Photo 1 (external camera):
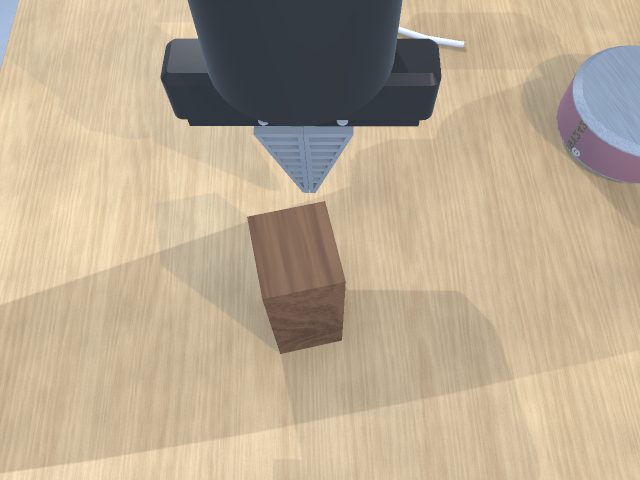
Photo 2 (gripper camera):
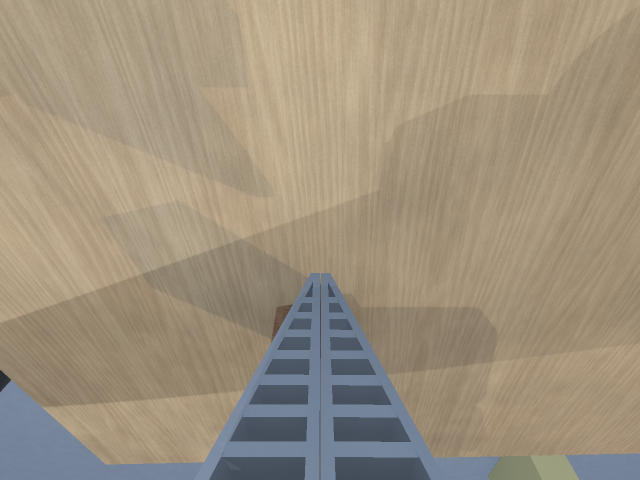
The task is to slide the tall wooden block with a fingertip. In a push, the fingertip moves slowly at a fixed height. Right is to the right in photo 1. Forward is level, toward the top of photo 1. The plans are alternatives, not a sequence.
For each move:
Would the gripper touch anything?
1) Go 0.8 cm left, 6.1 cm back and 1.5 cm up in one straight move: Yes.
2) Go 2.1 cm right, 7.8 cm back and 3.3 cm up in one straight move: Yes.
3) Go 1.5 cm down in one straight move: No.
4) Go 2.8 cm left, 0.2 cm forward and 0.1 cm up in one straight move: No.
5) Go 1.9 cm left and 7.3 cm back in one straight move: Yes.
